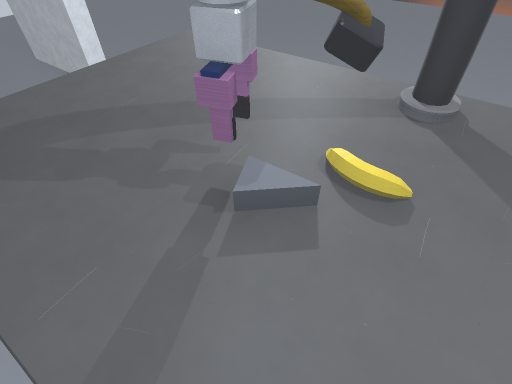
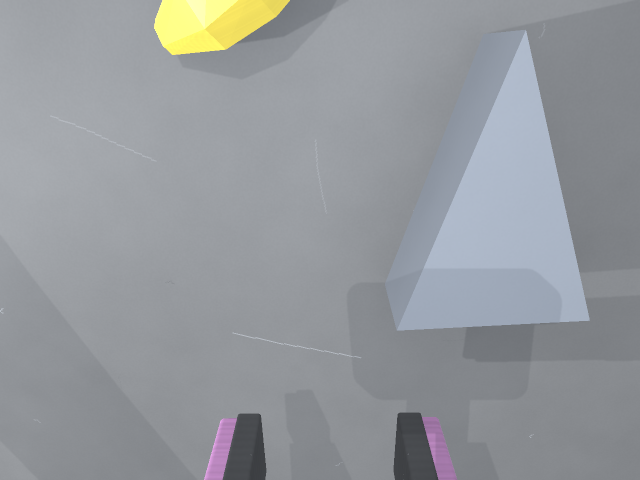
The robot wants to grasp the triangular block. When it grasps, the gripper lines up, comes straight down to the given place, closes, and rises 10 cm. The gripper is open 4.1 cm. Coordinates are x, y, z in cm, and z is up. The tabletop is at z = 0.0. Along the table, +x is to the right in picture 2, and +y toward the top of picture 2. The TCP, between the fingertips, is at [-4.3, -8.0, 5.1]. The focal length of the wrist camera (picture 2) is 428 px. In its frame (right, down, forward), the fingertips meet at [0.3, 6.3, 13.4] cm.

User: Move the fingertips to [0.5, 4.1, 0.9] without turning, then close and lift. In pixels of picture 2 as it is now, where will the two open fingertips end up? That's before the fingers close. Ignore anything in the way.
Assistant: [426, 22] and [570, 18]

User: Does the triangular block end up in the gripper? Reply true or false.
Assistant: true
